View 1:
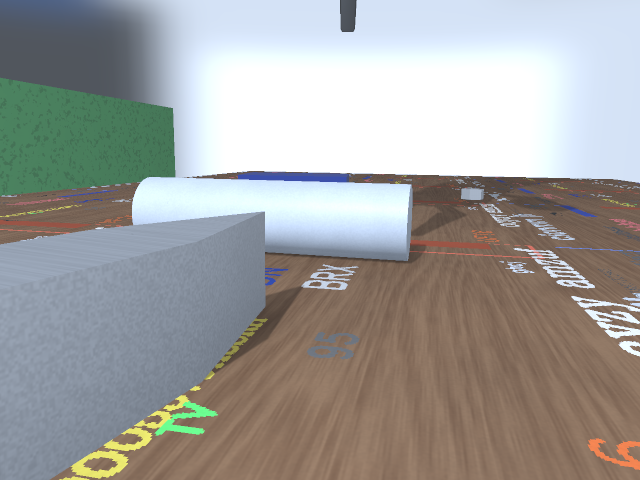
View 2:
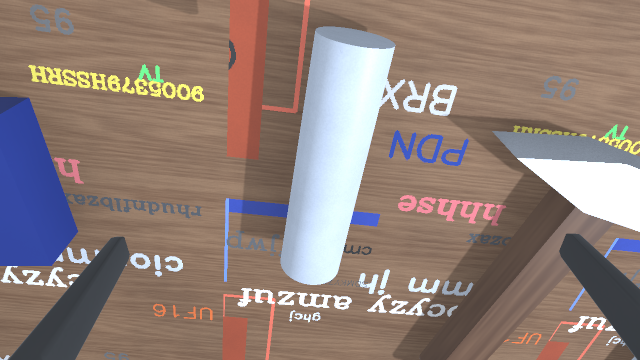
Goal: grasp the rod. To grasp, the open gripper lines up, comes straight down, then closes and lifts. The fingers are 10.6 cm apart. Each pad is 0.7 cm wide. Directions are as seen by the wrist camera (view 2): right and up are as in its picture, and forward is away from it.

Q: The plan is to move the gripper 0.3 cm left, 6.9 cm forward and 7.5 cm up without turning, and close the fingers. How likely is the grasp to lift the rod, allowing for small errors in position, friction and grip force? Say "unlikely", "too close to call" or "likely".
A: too close to call

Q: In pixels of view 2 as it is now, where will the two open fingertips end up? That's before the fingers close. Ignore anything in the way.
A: [199, 34] and [457, 35]

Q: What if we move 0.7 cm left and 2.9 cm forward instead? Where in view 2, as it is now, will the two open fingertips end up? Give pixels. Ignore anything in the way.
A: [149, 231] and [486, 228]

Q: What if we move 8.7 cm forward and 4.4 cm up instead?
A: [217, 118] and [449, 118]
